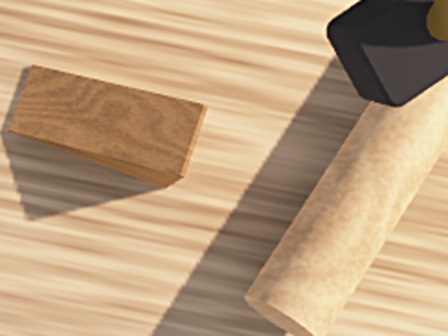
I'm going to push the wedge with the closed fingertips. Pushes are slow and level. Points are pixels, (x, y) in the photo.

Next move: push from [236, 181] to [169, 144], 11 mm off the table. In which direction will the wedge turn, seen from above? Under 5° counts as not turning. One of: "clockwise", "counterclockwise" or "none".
none
